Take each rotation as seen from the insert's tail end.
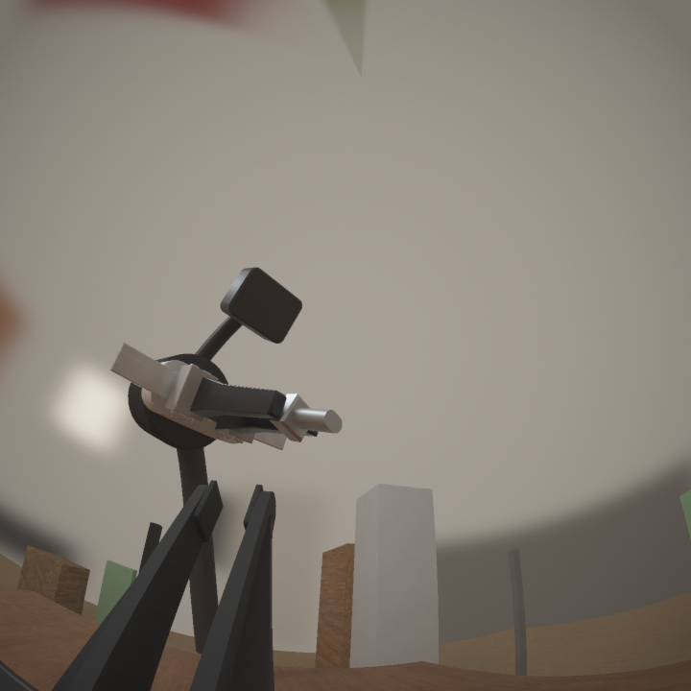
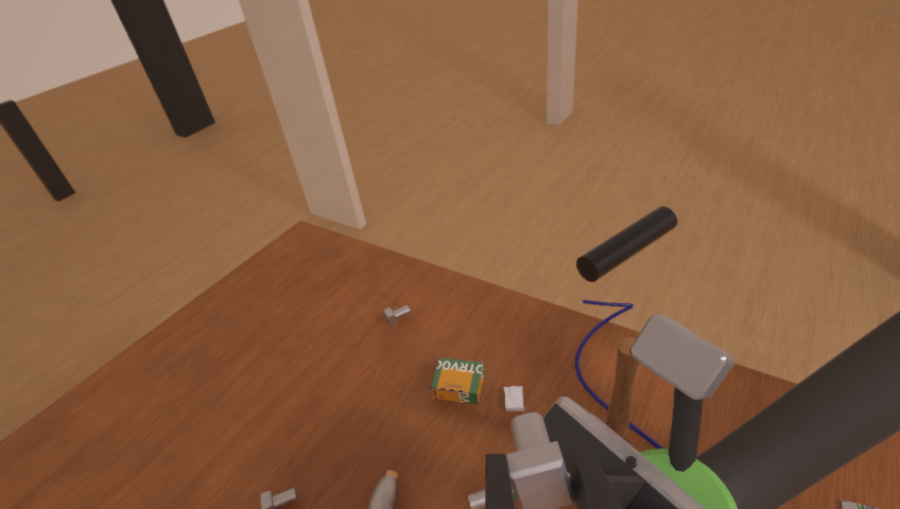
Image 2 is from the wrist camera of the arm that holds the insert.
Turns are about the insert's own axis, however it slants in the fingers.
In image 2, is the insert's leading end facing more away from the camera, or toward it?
away
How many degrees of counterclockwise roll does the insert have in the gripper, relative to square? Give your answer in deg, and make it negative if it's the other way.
18
